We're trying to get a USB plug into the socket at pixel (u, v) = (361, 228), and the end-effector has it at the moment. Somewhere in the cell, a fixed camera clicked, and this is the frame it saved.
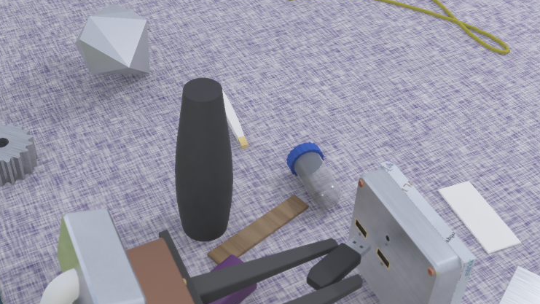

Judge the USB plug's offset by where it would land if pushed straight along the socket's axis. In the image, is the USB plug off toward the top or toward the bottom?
Bottom

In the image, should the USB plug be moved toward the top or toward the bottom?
Top

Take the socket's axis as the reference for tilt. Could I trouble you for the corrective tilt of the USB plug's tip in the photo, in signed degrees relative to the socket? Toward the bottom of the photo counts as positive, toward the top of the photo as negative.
+16°

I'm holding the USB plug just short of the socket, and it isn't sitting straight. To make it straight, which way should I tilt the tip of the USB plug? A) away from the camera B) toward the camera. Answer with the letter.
B

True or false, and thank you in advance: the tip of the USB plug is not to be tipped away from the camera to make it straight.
True

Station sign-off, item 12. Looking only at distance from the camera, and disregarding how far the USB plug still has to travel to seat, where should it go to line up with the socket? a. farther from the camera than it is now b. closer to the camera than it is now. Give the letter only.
a

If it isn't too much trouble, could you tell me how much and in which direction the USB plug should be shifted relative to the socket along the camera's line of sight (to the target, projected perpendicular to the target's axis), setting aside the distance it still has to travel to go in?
5.4 mm away from the camera

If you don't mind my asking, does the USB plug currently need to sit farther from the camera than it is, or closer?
farther
